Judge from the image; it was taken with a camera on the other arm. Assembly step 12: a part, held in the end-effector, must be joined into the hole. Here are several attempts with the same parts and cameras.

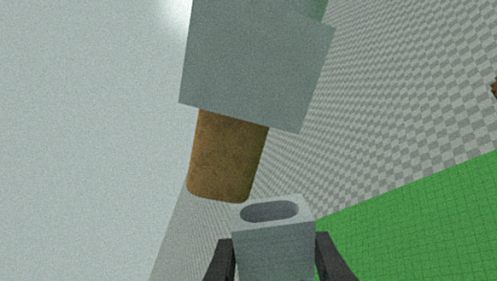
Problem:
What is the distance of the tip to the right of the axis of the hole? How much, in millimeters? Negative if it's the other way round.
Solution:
-14.1

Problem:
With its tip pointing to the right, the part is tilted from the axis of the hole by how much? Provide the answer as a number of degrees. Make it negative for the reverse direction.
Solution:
-21

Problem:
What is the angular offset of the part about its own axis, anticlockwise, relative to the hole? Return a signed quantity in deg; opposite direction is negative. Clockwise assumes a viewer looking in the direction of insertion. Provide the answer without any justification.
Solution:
2

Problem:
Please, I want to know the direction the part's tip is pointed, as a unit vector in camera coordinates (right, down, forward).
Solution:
[-0.27, 0.86, 0.44]

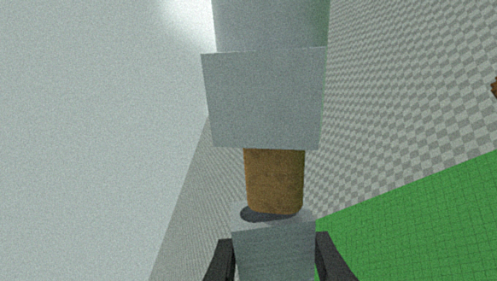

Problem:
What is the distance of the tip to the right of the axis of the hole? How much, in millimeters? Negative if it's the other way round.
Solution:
1.8

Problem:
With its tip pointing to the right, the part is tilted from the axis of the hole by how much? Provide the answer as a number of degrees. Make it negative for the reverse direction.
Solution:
-2

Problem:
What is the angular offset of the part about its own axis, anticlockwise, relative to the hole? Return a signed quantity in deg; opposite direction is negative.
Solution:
-20

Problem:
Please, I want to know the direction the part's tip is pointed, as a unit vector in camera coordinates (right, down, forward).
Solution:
[0.05, 0.85, 0.52]

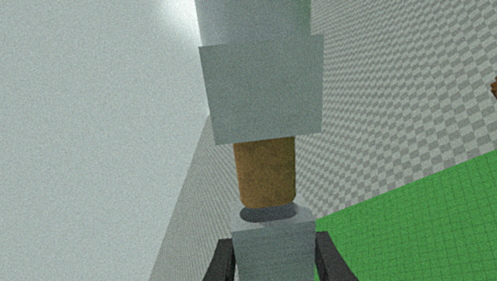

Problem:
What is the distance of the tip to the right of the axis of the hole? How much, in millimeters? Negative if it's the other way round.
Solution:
0.0

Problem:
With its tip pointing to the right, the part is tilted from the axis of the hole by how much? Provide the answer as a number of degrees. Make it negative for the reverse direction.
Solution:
0

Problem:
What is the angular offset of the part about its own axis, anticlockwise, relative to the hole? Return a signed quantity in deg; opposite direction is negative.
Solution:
0

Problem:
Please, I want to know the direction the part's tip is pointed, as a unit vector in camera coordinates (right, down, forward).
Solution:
[0.09, 0.86, 0.51]

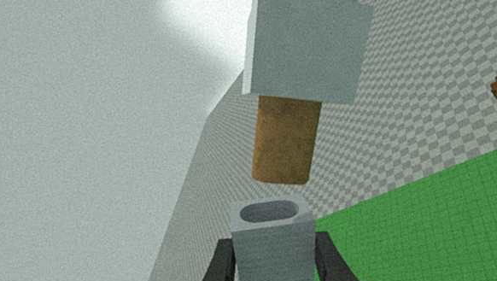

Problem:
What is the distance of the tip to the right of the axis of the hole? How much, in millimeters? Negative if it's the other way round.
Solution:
3.7

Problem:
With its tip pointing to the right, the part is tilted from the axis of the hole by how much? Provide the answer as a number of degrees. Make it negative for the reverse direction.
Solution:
-11

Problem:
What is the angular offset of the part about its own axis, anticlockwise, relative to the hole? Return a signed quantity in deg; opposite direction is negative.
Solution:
2

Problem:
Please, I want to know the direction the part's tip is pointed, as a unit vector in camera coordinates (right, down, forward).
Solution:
[-0.10, 0.93, 0.35]
